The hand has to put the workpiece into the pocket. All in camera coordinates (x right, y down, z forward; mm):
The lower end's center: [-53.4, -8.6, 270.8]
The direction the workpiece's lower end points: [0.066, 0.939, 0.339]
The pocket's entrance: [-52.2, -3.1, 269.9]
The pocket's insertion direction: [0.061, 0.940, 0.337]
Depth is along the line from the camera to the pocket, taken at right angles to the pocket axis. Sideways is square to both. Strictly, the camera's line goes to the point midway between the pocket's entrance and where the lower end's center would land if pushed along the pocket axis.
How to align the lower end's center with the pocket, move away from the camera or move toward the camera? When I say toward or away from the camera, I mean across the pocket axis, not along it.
toward

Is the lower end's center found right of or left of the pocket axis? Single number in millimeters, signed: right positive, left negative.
-0.3

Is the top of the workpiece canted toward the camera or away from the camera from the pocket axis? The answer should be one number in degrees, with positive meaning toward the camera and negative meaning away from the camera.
+0.1

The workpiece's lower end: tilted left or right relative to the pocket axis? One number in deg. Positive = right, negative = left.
+0.3
